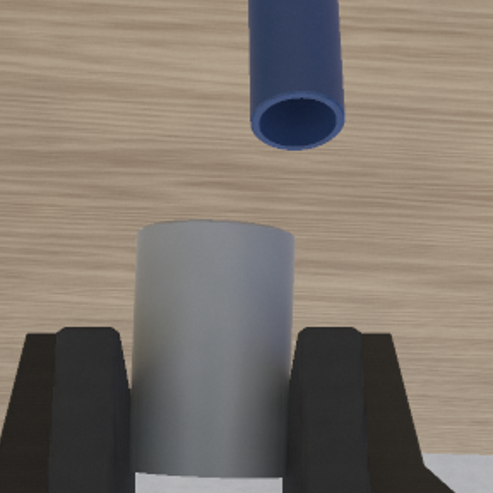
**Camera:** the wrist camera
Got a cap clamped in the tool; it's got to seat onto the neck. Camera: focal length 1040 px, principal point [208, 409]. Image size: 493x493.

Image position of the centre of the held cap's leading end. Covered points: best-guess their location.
[216, 234]

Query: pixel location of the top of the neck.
[297, 123]

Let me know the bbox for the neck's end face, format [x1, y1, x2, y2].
[250, 92, 345, 151]

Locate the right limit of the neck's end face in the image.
[345, 121]

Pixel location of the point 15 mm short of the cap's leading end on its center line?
[210, 387]

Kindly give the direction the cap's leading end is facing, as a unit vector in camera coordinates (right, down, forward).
[0.04, -1.00, 0.01]

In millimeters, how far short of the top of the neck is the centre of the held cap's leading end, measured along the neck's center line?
17 mm

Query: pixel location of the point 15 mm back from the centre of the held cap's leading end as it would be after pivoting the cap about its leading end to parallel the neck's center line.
[216, 374]

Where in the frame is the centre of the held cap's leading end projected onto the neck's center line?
[302, 257]

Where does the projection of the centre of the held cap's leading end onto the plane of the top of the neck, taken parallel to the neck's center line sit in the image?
[215, 96]

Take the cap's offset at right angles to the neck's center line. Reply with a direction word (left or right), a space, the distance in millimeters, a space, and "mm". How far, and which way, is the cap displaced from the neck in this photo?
left 9 mm

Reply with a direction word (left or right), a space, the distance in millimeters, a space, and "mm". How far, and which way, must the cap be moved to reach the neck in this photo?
right 9 mm

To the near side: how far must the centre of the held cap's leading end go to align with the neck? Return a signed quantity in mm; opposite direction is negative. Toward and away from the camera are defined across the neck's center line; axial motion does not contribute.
-5

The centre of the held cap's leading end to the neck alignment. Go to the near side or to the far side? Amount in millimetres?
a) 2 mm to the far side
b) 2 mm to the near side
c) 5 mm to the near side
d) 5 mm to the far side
d

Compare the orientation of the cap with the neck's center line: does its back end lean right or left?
left

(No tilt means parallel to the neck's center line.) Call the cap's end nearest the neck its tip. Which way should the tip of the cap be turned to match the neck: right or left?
Left

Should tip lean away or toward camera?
away

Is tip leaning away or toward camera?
toward

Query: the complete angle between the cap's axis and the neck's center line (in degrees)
21.5
